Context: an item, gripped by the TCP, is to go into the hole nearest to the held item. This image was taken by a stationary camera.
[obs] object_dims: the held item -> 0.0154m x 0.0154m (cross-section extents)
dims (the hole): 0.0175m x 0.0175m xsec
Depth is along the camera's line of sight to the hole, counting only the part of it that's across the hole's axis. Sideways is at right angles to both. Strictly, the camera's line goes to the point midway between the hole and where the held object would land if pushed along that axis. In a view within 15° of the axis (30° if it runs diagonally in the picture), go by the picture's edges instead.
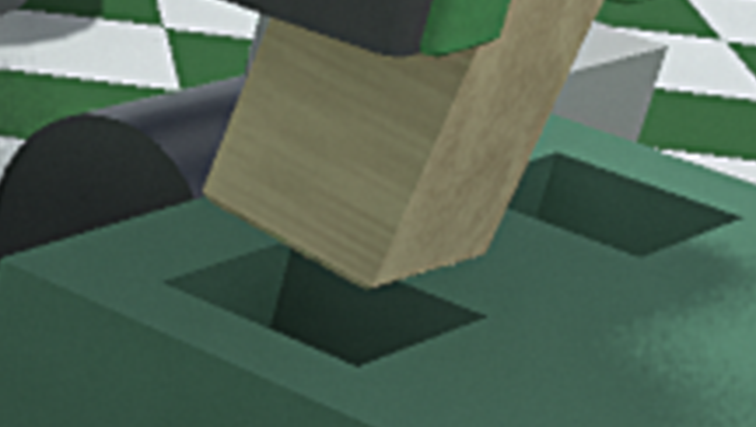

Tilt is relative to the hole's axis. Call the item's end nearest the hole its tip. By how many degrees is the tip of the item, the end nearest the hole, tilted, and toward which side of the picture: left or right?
7° to the left
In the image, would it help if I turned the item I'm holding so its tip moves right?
Yes
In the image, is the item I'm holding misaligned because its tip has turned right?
No
